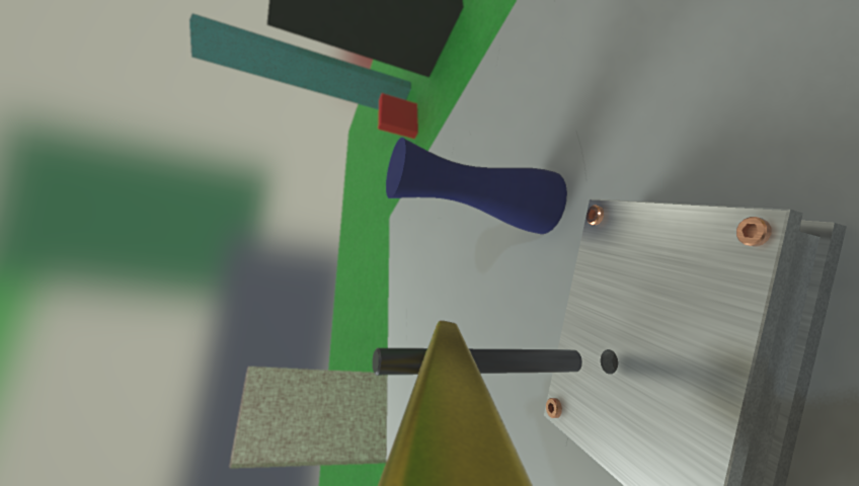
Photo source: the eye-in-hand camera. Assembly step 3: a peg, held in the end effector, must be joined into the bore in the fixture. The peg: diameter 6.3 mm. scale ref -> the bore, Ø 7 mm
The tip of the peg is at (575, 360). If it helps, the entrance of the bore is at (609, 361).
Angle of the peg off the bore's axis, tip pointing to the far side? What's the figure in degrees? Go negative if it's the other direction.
0.8
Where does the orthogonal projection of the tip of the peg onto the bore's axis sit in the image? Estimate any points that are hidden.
(583, 359)
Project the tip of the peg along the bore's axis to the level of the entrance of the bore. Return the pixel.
(600, 362)
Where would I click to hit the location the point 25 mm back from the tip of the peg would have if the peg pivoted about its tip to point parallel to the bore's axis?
(501, 355)
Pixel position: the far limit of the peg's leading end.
(569, 360)
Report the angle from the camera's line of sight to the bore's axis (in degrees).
45.9
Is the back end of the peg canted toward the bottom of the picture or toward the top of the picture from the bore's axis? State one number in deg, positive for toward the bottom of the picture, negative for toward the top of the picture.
3.2
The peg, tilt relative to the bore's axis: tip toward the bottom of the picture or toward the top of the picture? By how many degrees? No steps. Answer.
3.2° up
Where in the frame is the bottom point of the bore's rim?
(609, 374)
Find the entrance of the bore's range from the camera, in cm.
13.9 cm
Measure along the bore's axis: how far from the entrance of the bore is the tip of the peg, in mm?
9.3 mm
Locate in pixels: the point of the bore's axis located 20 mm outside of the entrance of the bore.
(552, 357)
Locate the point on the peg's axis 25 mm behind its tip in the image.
(502, 361)
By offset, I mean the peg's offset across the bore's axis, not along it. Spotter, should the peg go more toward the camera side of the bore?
Yes
